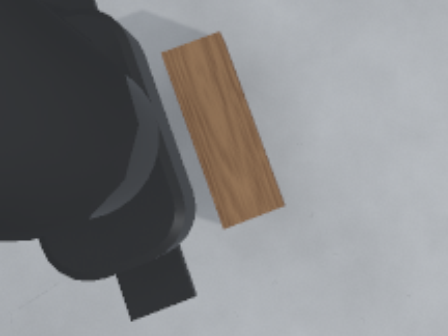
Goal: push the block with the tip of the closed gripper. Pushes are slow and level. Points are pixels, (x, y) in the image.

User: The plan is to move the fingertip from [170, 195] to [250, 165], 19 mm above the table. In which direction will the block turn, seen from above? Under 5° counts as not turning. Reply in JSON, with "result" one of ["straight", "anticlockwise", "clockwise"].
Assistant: {"result": "anticlockwise"}
